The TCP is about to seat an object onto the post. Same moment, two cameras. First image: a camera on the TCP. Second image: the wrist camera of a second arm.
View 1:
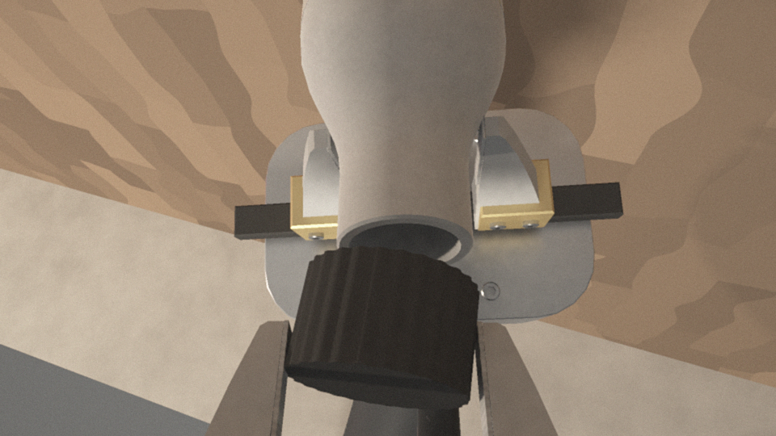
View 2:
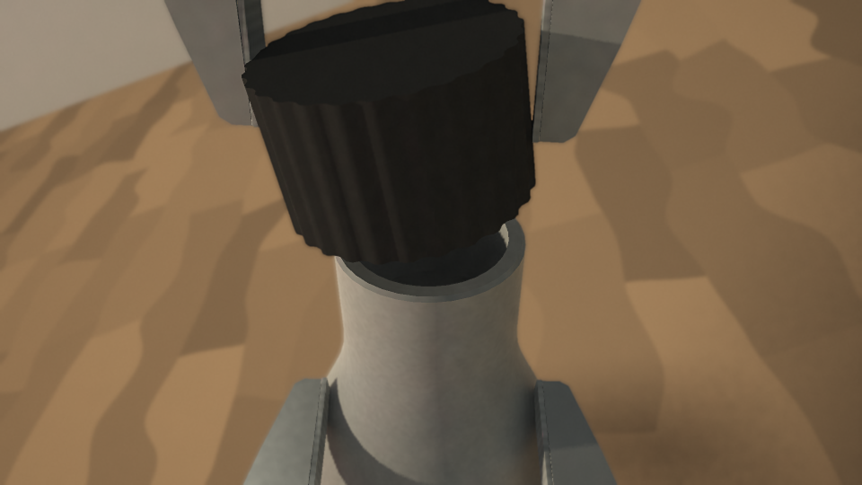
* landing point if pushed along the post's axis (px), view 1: [392, 247]
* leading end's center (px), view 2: [411, 187]
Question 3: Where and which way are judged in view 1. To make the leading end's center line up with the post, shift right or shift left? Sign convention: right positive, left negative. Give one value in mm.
1.8
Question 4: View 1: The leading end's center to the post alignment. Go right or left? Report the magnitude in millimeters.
1.8 mm right
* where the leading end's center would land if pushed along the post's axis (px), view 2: [413, 232]
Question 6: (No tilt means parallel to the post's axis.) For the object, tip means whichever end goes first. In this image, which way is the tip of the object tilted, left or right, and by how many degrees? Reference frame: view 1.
Right, 9 degrees
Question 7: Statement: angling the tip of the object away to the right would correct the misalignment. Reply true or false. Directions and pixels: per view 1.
false
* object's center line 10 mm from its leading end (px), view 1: [381, 350]
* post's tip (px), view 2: [429, 234]
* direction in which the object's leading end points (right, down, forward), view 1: [0.15, -0.88, 0.45]
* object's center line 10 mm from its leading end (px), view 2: [393, 96]
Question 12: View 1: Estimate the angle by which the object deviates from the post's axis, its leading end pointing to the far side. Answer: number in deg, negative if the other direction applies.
0
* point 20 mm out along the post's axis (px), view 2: [427, 54]
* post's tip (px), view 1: [404, 248]
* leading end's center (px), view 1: [392, 283]
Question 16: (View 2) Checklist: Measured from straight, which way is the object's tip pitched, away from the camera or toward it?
The tip is pitched 2° toward the camera.
